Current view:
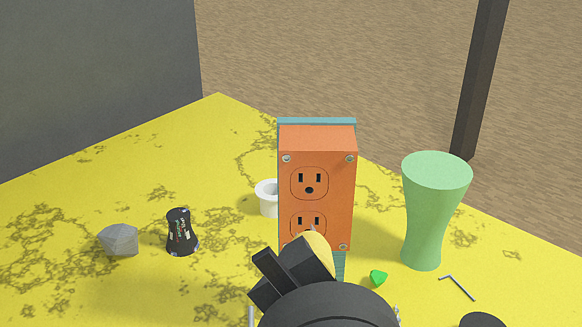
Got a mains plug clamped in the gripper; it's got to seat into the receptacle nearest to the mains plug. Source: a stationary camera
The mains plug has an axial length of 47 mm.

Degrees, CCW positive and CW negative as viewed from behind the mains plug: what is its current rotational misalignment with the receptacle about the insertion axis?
33°
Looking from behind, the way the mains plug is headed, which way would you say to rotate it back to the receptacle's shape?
Clockwise.
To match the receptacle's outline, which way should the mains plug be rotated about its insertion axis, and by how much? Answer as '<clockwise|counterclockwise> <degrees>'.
clockwise 33
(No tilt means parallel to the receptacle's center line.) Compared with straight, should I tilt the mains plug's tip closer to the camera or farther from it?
Closer to the camera.
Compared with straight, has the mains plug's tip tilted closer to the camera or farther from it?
Farther from the camera.
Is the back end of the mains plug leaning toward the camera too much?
Yes
